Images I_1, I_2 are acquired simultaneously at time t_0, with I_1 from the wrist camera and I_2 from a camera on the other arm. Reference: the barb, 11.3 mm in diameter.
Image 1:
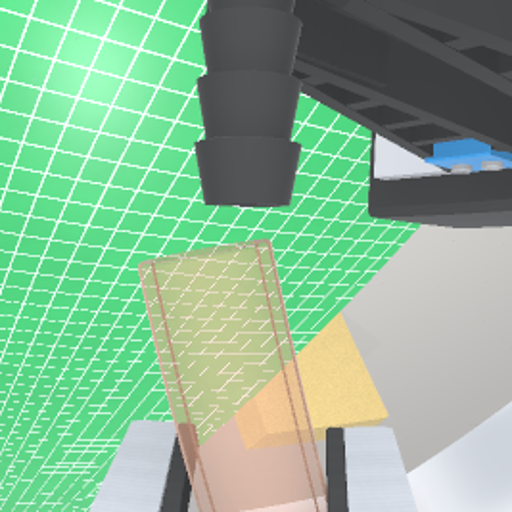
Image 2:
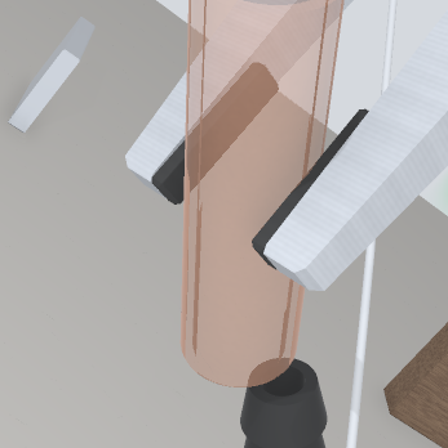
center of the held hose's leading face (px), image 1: x=203, y=251
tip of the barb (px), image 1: x=247, y=205
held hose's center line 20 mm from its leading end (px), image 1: x=242, y=422
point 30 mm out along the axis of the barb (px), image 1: x=249, y=478
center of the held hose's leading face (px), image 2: x=239, y=340
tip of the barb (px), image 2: x=282, y=380
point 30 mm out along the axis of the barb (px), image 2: x=278, y=176
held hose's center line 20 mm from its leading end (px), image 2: x=248, y=225
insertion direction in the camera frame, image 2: [0.00, 0.89, 0.45]
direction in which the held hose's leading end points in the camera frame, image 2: [-0.10, 0.79, 0.60]
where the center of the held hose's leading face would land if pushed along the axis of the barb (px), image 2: x=240, y=371
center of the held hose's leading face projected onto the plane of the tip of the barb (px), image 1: x=204, y=205
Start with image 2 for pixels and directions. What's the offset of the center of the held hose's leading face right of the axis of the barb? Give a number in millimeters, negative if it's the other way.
-5.3
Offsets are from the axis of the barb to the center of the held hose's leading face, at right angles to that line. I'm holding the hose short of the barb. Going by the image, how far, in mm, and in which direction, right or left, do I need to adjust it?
5.3 mm, right
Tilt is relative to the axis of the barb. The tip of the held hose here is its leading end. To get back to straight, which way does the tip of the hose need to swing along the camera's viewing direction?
Toward the camera
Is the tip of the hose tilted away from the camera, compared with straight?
Yes
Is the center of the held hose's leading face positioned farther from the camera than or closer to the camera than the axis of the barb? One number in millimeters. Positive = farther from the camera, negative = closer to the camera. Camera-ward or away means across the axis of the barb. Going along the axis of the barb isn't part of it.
2.1
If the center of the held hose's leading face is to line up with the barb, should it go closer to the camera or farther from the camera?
closer
